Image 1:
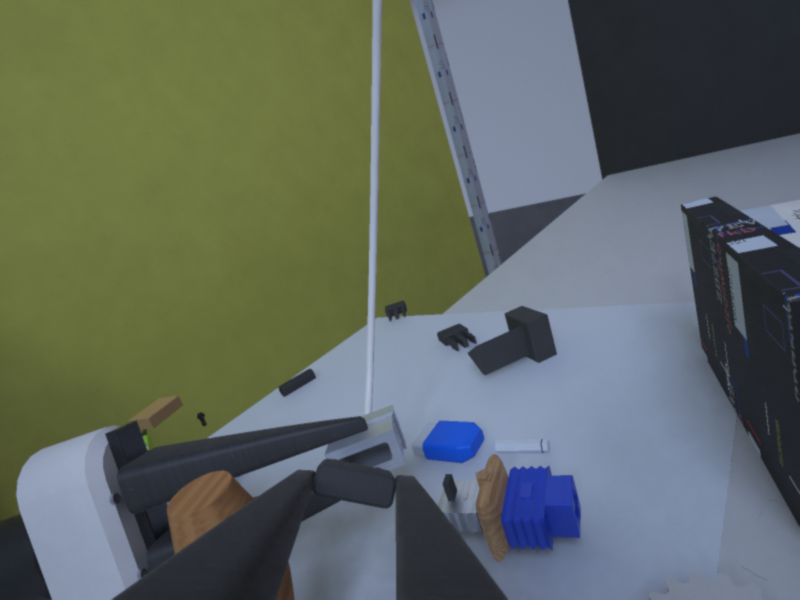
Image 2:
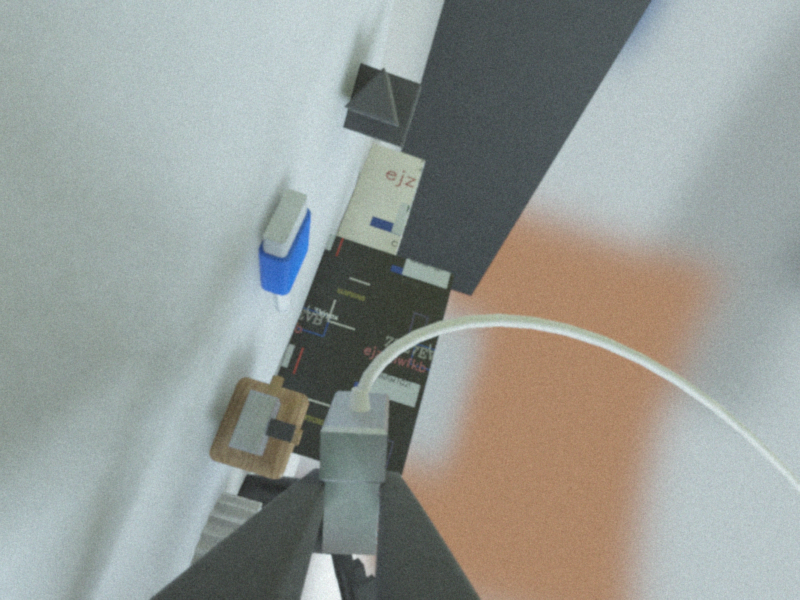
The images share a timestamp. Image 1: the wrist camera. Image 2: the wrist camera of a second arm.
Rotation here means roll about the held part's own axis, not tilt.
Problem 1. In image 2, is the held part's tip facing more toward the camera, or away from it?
Toward
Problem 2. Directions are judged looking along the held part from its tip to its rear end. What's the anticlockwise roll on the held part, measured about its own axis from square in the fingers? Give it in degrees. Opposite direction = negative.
8
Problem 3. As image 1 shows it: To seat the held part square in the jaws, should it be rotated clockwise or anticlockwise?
Anticlockwise
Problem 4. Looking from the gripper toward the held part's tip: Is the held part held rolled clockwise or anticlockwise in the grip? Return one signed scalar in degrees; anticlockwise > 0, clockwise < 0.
-8
